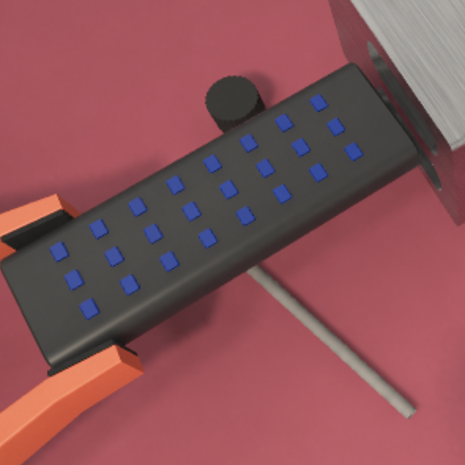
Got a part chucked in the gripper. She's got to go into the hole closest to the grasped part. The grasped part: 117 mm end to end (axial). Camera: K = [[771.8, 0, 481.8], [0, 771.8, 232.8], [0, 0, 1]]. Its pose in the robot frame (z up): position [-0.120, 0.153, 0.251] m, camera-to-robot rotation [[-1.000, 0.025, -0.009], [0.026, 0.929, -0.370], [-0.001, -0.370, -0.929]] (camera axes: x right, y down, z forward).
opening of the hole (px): (401, 98)
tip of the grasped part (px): (387, 111)
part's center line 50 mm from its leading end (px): (245, 195)
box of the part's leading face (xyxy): [354, 63, 421, 160]
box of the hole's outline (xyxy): [367, 41, 437, 155]
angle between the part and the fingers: 6°
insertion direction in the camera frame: [0.85, -0.49, 0.20]
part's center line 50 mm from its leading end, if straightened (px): (241, 188)
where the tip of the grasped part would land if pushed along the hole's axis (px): (402, 103)
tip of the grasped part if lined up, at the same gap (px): (386, 106)
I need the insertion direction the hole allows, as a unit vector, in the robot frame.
[-0.86, -0.51, 0.00]
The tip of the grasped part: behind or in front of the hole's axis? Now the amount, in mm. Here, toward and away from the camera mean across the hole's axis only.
Unclear from this view: probably between 1 mm behind and 12 mm behind. A closer look or another angle would help.
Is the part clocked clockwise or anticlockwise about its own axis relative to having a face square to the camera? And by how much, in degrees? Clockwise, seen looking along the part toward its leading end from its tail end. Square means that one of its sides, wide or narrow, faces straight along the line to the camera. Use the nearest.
anticlockwise, 30°
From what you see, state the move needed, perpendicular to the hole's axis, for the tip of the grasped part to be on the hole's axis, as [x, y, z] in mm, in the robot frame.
[0.0, 0.1, 3.4]
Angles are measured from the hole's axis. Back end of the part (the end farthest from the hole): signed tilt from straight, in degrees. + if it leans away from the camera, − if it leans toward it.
-2°
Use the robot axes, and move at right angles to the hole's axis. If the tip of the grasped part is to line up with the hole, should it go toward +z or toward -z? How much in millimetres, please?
+z, 3 mm
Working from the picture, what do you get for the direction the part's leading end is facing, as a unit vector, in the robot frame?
[-0.83, -0.55, 0.00]
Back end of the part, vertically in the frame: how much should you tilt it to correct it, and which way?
3°, up
